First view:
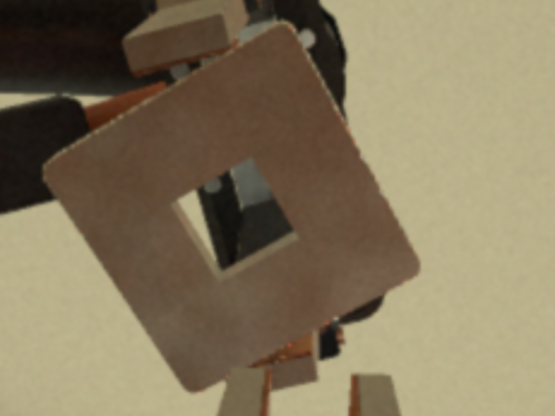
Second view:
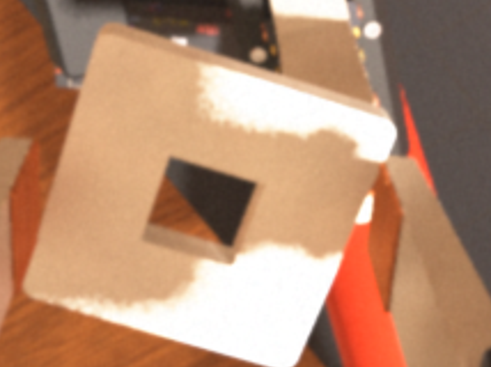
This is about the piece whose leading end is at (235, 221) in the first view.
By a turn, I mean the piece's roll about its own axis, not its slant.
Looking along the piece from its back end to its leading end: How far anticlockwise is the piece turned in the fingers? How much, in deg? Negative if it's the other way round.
-15.7
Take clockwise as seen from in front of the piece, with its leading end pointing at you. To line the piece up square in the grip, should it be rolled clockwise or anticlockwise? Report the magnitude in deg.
15.7° clockwise
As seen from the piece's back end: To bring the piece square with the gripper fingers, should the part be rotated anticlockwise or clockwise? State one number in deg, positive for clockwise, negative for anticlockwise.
-15.7
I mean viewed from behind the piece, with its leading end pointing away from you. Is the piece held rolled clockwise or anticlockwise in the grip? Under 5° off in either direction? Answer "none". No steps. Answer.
Clockwise
